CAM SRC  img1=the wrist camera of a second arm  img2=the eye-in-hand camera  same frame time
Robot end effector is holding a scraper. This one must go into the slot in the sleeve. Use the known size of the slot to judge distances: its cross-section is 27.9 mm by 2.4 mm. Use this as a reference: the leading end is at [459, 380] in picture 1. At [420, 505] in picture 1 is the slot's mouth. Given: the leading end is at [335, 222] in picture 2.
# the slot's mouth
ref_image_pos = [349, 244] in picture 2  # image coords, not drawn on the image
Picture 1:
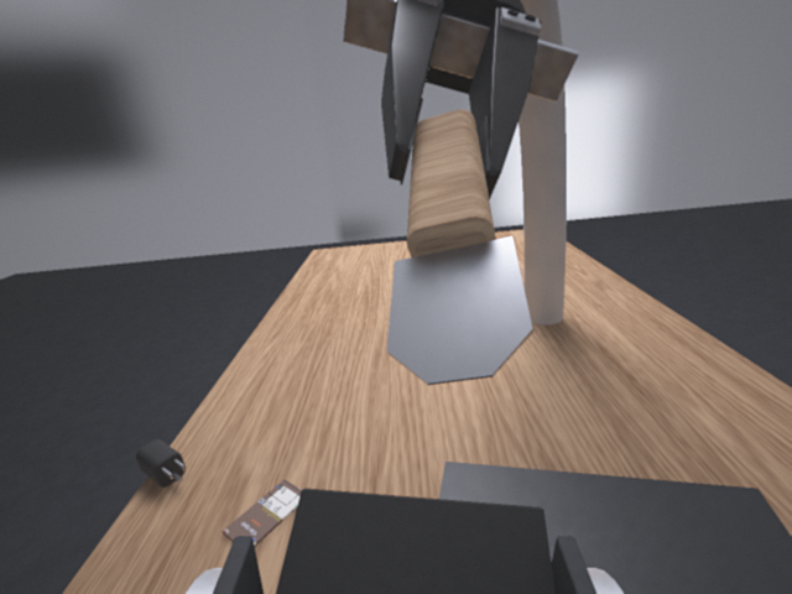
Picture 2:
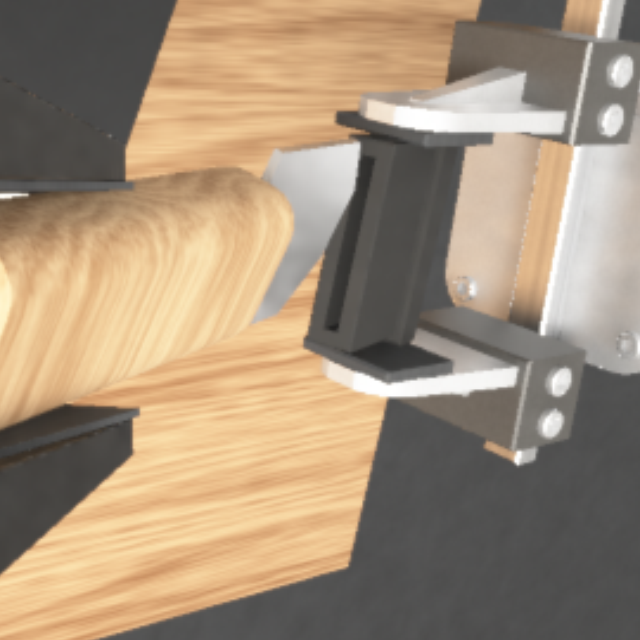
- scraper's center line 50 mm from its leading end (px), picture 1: [449, 208]
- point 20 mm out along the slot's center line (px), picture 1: [427, 384]
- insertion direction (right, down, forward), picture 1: [-0.09, 0.71, -0.70]
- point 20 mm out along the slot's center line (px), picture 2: [299, 254]
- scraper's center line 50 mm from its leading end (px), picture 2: [166, 268]
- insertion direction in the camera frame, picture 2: [0.47, -0.10, 0.88]
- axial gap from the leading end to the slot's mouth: 18.8 mm
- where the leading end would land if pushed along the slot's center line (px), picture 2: [379, 215]
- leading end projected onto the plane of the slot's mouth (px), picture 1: [459, 499]
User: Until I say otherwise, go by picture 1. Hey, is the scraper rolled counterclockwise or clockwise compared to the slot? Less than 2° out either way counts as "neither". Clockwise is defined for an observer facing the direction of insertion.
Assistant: clockwise
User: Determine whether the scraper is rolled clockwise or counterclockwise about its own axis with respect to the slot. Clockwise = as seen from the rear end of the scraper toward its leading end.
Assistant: clockwise
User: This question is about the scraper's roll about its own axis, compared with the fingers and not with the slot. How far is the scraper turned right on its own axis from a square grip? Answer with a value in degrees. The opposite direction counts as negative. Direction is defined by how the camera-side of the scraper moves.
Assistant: -29.8
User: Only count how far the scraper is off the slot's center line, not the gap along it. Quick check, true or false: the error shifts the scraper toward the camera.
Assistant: True
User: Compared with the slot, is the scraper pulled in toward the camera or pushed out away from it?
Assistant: Pulled in
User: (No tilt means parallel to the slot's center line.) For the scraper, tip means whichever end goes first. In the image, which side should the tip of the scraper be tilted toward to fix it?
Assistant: Left
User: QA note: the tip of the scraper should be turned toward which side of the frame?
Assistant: Left
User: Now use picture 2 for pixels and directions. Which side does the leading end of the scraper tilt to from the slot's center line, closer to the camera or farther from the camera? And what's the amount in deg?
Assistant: closer, 0.9°
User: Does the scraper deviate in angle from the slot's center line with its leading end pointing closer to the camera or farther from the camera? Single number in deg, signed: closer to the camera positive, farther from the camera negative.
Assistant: 0.9
